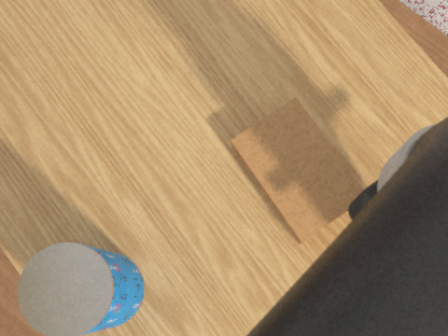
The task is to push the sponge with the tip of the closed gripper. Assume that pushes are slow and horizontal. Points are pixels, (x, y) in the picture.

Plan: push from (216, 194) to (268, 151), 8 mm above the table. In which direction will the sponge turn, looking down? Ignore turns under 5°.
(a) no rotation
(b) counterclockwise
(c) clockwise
c
